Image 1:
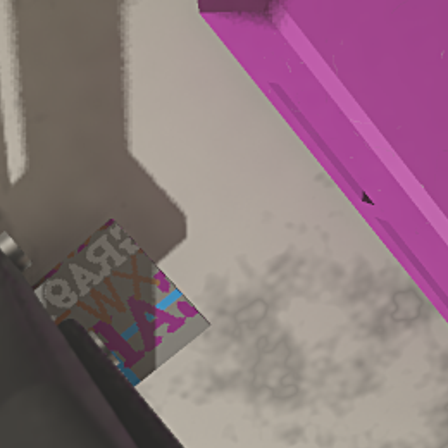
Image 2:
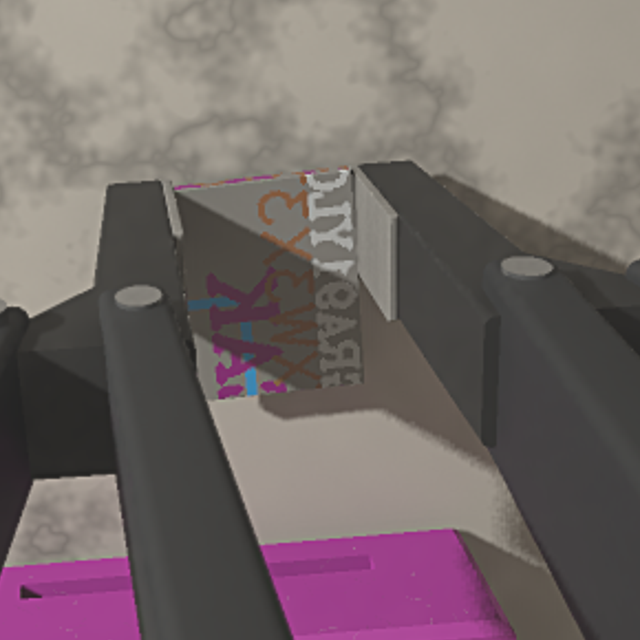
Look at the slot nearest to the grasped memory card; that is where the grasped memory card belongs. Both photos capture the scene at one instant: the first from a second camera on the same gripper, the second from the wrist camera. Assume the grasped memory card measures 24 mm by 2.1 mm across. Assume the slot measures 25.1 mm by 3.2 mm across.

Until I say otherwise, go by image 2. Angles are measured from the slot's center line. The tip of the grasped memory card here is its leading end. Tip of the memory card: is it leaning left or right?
Right.

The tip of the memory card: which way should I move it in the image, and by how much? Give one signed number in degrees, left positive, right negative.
2°
